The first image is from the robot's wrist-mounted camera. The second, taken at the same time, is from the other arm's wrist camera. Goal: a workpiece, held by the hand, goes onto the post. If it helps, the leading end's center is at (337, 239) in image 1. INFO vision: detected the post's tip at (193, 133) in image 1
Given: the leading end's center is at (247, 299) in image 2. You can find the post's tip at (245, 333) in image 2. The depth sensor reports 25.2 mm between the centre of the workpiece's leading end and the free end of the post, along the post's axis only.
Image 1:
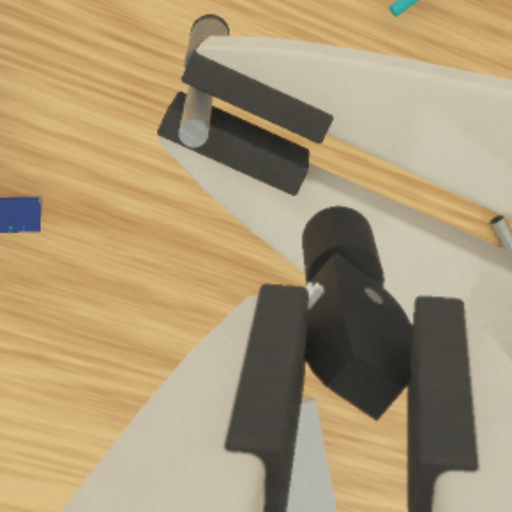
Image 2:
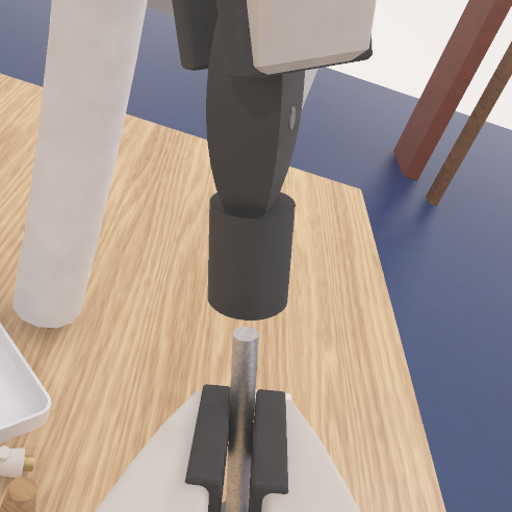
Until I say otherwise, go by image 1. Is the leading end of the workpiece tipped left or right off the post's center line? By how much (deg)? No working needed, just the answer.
0 degrees

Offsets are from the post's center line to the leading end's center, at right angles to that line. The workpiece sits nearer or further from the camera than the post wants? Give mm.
Further, 11.9 mm.

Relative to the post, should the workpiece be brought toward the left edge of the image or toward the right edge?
It should be brought toward the left edge.

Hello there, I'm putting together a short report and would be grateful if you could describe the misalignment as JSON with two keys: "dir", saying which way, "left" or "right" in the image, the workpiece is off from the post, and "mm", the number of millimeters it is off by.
{"dir": "right", "mm": 25.7}
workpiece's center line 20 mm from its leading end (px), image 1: (347, 291)
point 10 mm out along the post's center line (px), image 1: (190, 150)
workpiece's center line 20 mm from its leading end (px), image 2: (253, 179)
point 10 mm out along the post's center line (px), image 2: (247, 293)
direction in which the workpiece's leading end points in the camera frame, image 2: [-0.02, 0.91, 0.41]
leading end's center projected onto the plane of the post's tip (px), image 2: (241, 425)
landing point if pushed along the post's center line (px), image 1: (327, 186)
